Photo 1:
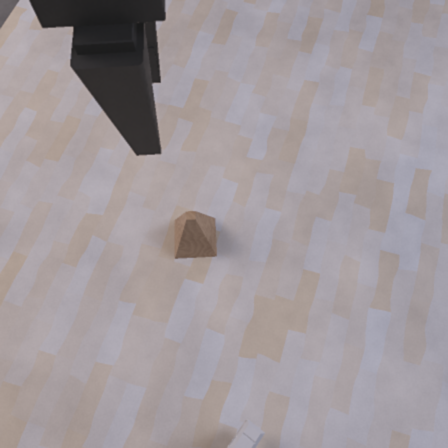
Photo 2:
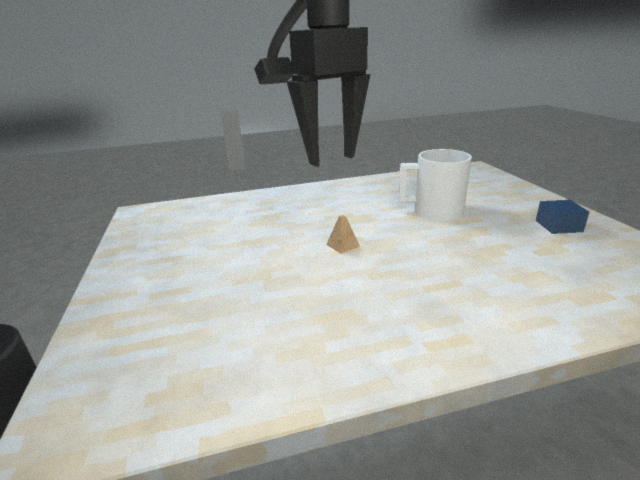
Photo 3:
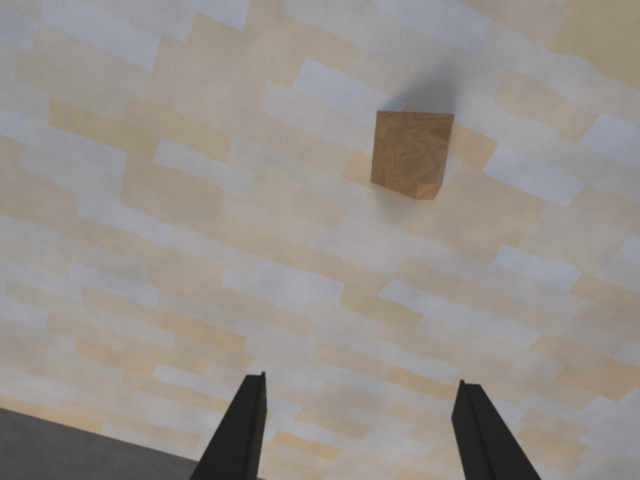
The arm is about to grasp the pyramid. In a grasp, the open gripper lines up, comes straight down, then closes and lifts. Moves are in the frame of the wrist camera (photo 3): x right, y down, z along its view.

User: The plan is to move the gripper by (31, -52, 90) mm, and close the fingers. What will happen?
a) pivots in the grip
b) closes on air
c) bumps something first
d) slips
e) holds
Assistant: b
